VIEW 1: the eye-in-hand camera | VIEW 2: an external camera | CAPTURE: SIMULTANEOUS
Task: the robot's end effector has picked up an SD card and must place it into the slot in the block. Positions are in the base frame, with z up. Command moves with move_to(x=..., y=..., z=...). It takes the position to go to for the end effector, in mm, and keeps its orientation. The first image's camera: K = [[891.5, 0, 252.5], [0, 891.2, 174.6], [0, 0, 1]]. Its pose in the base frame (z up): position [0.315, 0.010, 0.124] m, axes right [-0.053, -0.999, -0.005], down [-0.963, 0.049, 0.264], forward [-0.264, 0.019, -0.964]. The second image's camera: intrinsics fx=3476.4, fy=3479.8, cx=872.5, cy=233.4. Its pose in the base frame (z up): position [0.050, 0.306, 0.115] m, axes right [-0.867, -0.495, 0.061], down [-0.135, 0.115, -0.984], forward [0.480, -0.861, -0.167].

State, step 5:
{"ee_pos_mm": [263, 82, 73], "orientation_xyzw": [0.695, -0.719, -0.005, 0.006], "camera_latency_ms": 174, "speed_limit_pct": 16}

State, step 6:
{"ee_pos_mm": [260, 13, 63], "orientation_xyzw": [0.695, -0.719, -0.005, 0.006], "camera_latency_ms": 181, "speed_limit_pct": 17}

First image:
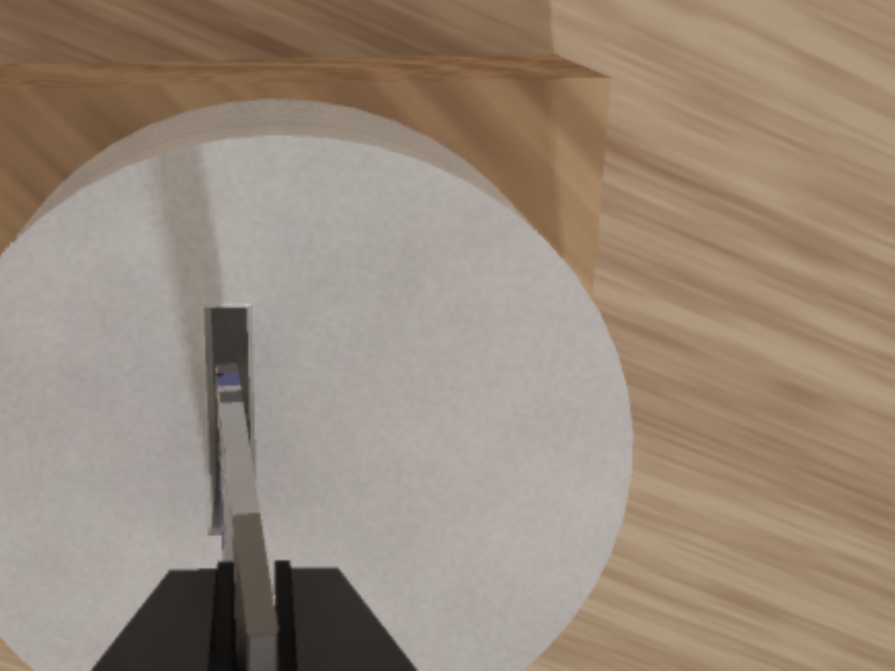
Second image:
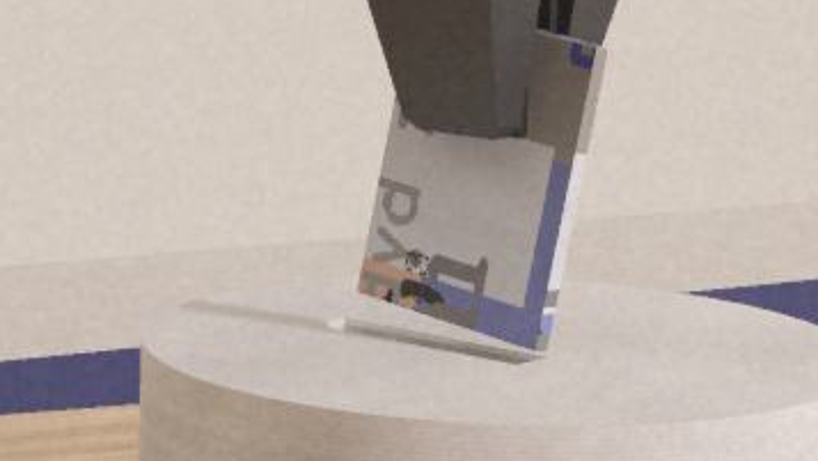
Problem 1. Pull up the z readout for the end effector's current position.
63 mm

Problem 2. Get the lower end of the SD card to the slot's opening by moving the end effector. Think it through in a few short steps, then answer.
Now at [260, 13, 63]
Move by [3, 0, -2]
x: 260 + 3 = 263
y: 13 + 0 = 13
z: 63 - 2 = 61
Answer: move_to(x=263, y=13, z=61)
